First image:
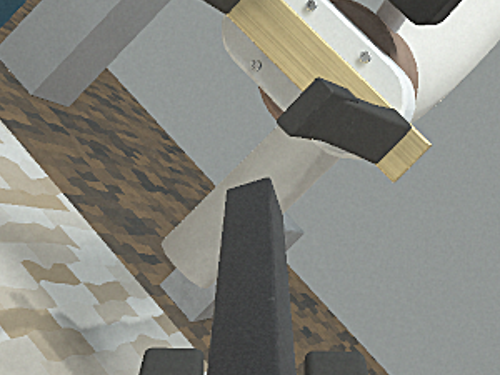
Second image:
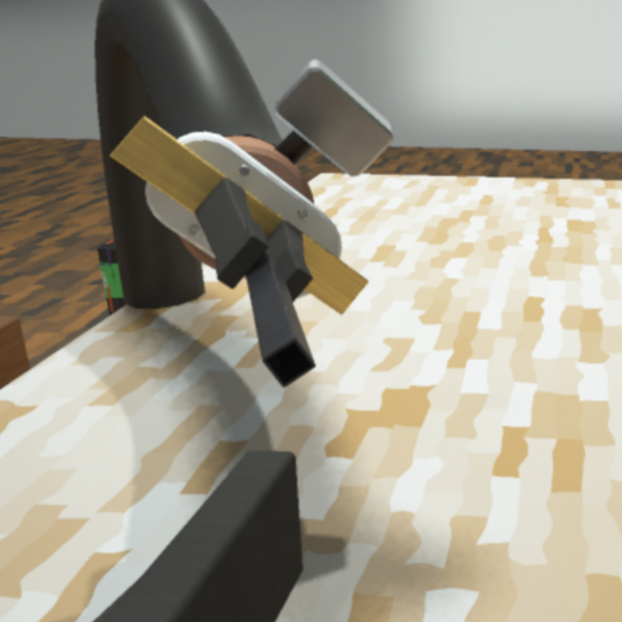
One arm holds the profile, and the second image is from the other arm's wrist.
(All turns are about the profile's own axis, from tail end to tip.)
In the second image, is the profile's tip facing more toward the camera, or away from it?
Toward

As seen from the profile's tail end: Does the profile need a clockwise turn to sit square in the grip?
Yes

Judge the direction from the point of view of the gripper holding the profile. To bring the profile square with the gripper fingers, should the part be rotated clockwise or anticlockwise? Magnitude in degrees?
19° clockwise

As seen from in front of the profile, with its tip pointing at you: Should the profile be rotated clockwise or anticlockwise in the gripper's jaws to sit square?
Anticlockwise
